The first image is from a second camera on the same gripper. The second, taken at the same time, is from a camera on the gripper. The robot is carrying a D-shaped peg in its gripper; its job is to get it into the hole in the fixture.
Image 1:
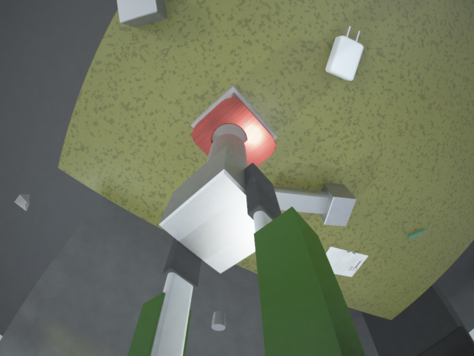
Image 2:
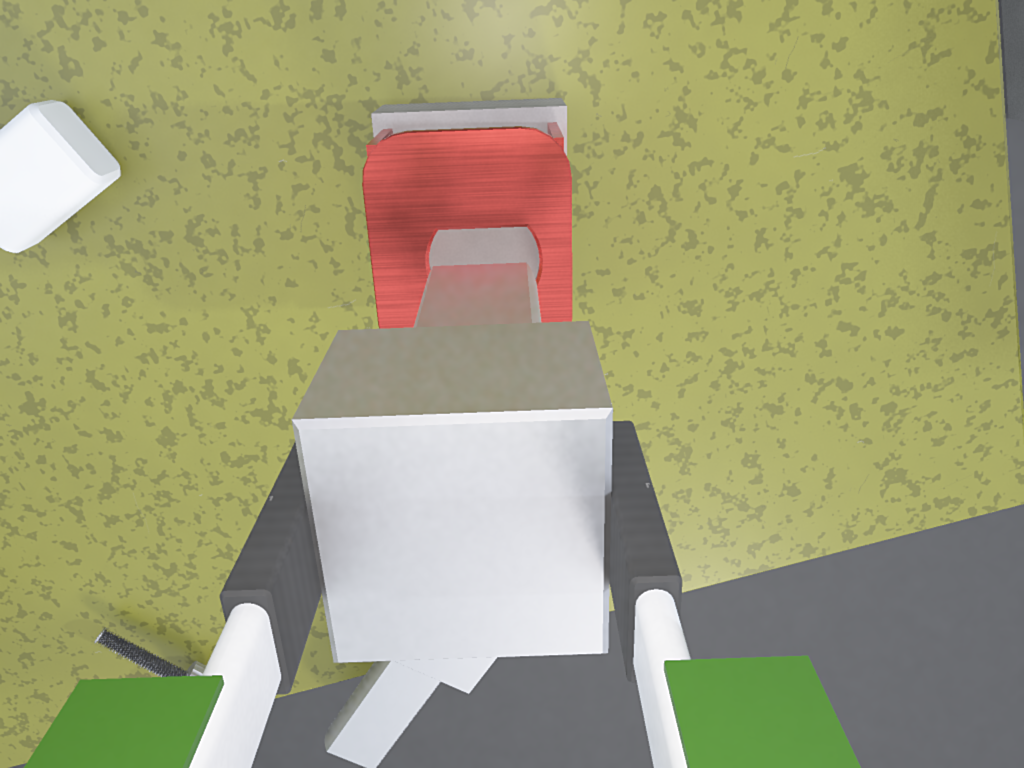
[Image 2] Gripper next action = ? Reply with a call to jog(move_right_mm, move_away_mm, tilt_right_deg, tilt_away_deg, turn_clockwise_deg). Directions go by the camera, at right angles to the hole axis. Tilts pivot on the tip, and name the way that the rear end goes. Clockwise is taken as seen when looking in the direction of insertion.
jog(0.0, -0.2, 0, 0, 0)
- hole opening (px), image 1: (229,140)
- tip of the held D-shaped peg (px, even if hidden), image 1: (228,150)
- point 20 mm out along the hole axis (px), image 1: (228,147)
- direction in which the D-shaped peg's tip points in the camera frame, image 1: [0.00, -0.42, 0.91]
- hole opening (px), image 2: (484,262)
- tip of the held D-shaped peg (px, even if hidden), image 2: (481,294)
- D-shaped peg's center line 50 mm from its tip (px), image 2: (475,372)
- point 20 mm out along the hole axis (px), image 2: (482,283)
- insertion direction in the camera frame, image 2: [-0.01, -0.42, 0.91]
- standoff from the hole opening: 28.3 mm
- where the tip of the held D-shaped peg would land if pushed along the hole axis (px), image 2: (484,263)
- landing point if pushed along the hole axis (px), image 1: (229,140)
